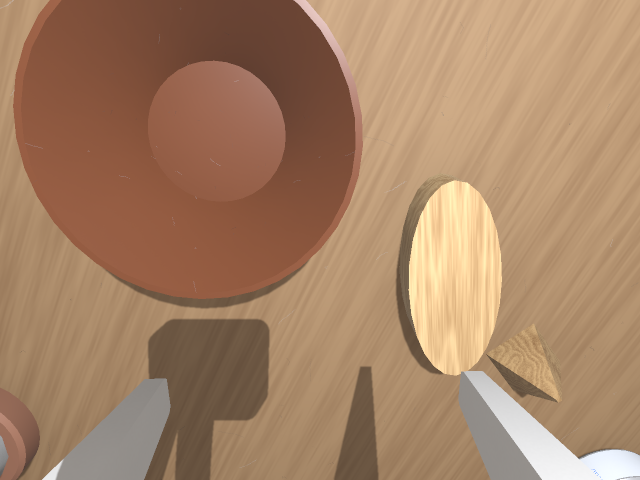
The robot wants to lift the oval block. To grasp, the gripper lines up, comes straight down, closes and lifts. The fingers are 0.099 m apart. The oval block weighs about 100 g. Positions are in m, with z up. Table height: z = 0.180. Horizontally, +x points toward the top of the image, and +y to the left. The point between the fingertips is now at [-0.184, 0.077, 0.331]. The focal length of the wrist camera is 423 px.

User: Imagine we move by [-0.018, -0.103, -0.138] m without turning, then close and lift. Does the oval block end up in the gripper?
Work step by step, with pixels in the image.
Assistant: Open fingertips: [393, 280] and [540, 277]
Their height above the table: 0.013 m
Way in: clear.
The fingers overlap it by 0.016 m from their tips.
Width at the pads: 0.058 m
Once gripped, the pads press on it head-on.
Weight: about 100 g
Center of mass: [448, 276], 0.002 m horizontally from the middle of where it's gripped
The pads can hold that.
Answer: Yes
